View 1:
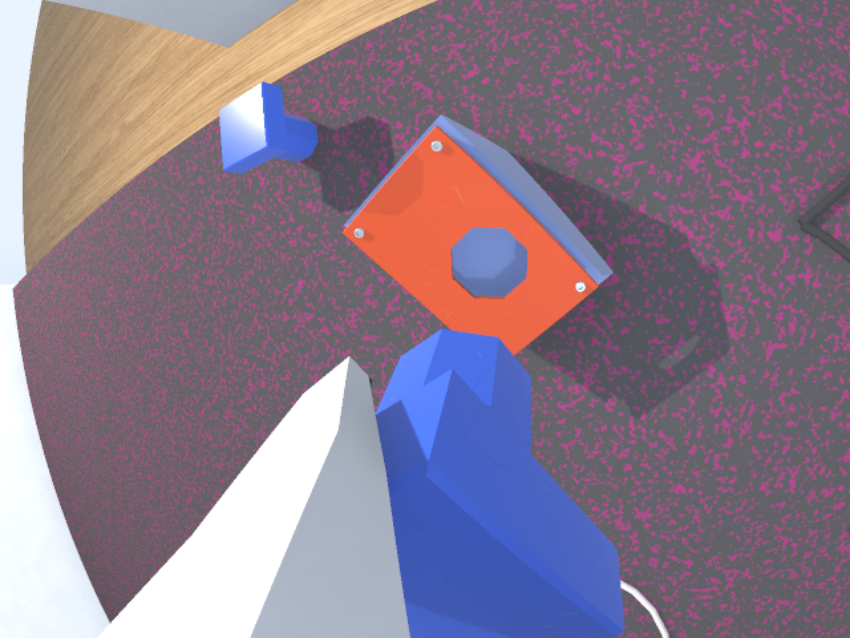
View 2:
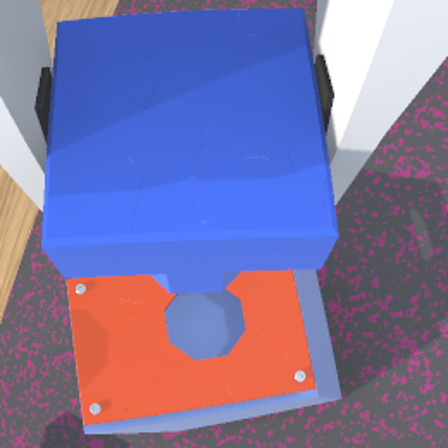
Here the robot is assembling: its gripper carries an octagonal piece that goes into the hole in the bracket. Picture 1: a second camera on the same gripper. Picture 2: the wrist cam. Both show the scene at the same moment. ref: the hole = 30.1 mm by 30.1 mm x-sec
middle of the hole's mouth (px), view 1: (489, 264)
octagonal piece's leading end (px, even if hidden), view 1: (463, 386)
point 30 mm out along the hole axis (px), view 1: (483, 295)
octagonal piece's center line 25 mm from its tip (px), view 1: (447, 460)
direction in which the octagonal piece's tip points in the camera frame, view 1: [0.19, -0.45, 0.87]
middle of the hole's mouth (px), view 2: (205, 319)
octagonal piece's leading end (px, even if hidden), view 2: (194, 236)
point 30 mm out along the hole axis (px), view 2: (204, 299)
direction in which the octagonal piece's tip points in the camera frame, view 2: [0.09, 0.22, 0.97]
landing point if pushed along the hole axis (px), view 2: (200, 317)
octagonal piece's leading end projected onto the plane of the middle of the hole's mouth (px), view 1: (488, 259)

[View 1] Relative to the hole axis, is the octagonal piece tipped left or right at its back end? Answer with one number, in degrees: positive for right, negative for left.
0

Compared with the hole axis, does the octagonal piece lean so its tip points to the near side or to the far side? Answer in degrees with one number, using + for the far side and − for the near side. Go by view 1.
0

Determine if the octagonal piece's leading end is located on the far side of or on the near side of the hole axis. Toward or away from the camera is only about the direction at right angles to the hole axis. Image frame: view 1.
near side
